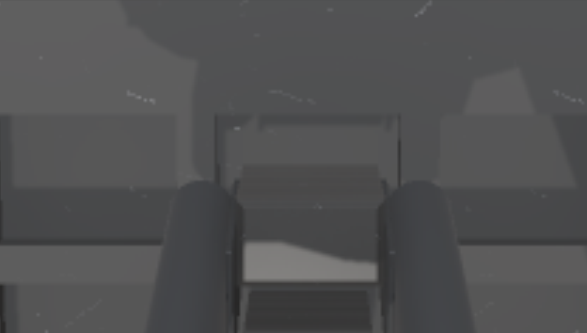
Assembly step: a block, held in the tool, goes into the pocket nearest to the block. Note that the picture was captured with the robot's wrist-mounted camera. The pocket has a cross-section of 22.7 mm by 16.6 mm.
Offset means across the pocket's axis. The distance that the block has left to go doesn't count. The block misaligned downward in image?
Yes
